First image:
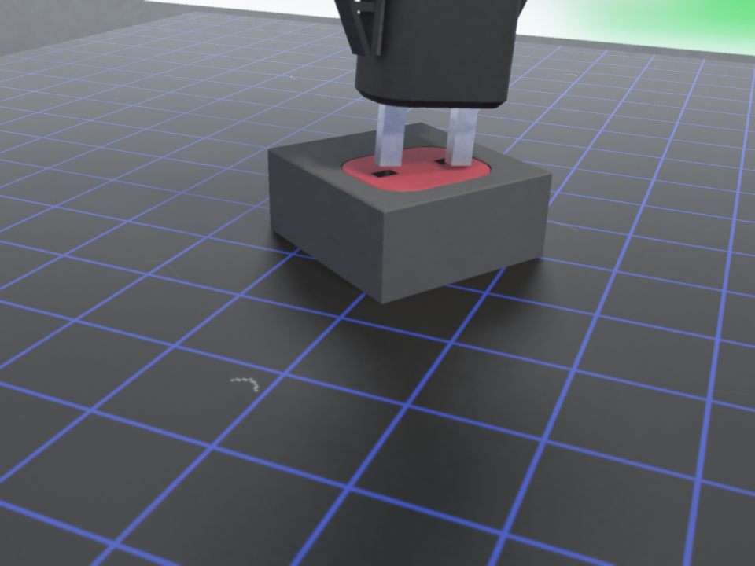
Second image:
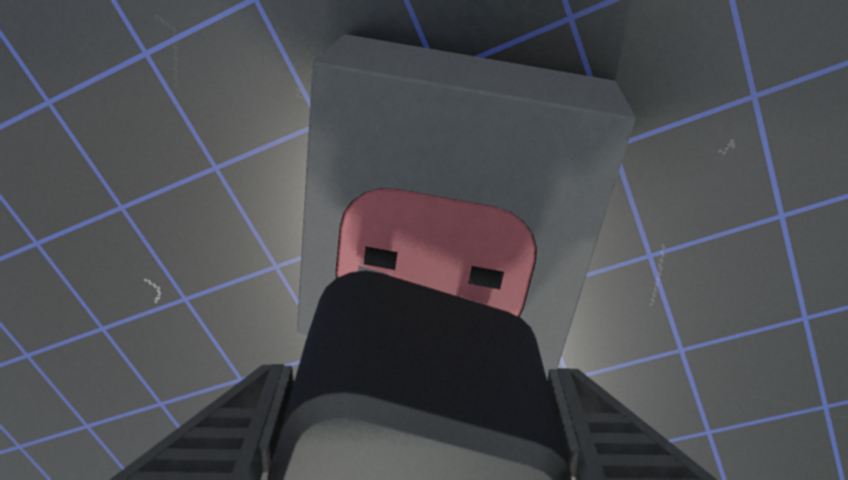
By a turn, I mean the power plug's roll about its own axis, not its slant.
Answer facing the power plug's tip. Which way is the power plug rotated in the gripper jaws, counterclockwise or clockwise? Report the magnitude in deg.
counterclockwise, 19°

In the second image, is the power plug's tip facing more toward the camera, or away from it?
away

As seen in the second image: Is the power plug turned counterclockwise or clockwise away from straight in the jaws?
clockwise

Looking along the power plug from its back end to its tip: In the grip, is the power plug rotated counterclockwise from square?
no
